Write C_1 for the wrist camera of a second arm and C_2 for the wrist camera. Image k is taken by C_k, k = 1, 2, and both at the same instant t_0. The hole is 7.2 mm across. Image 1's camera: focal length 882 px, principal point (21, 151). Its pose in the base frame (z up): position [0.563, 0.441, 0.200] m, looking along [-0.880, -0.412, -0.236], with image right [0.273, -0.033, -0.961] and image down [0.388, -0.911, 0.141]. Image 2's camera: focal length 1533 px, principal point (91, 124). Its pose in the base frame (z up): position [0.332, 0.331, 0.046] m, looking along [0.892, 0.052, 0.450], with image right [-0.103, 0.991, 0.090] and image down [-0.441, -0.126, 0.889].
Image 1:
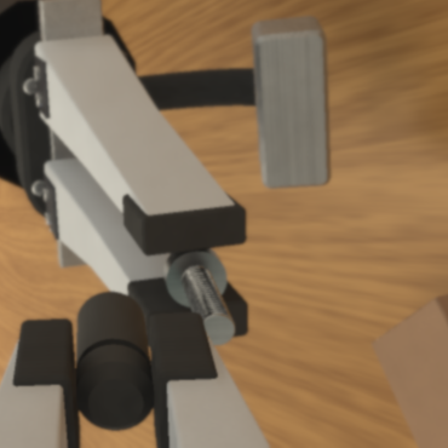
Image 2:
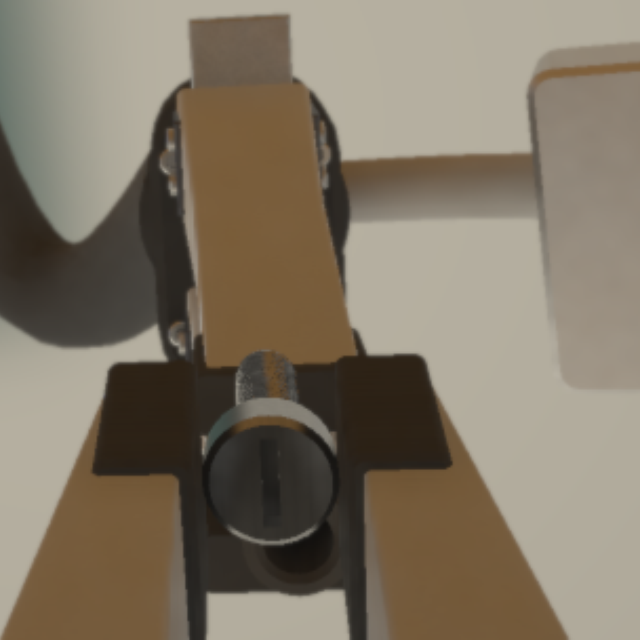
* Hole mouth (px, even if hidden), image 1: (110, 322)
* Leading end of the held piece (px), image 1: (217, 330)
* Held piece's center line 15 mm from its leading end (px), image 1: (202, 293)
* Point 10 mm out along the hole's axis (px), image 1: (109, 295)
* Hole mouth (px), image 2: (298, 543)
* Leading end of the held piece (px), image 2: (265, 376)
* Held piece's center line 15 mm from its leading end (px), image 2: (268, 433)
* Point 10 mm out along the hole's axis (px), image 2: (305, 586)
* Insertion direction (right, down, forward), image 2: [0.07, -0.13, 0.99]
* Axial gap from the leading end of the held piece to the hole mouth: 0.3 mm
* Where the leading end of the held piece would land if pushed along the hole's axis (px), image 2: (265, 375)
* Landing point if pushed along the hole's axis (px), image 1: (218, 331)

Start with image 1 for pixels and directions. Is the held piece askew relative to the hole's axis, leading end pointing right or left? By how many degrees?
3° right

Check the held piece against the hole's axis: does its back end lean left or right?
Left

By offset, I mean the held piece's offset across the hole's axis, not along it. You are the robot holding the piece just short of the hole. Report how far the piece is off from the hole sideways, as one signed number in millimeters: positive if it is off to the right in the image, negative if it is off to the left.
+17.1 mm

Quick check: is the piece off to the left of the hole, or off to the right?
It's off to the right.

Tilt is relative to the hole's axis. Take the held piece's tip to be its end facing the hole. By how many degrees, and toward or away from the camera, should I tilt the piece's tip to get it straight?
2 degrees, away from the camera.

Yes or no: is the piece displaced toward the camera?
No

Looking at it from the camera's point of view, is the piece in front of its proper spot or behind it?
behind

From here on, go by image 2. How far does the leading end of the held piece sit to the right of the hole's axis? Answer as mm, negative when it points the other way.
-0.6
